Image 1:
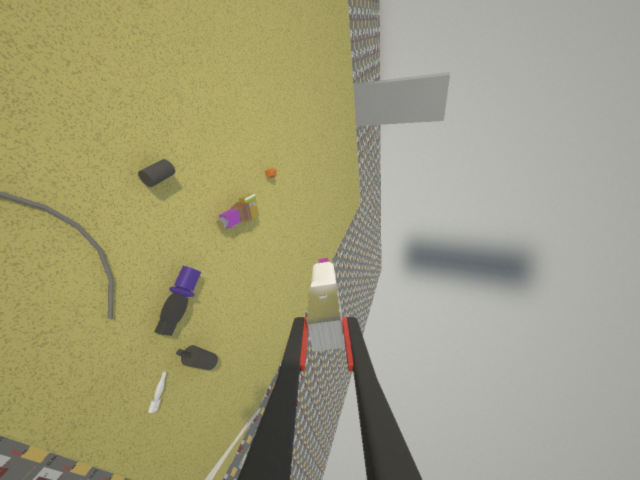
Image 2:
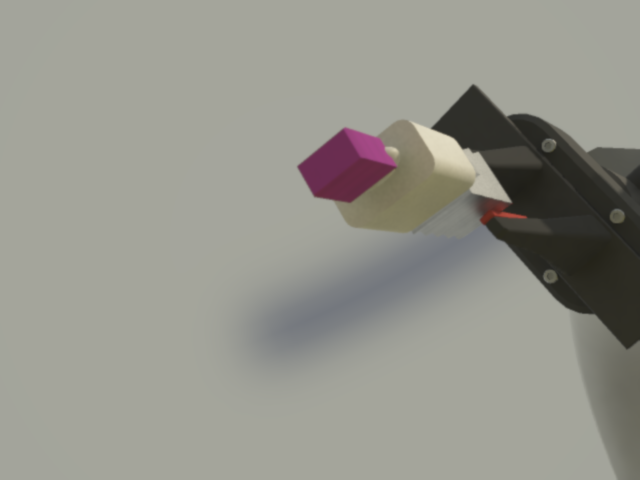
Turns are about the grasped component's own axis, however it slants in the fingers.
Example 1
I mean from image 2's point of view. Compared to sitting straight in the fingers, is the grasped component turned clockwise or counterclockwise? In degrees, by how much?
clockwise, 9.0°

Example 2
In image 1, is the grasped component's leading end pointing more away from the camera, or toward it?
away

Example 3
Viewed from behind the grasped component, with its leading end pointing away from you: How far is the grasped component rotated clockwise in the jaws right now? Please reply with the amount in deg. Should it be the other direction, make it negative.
-9.0
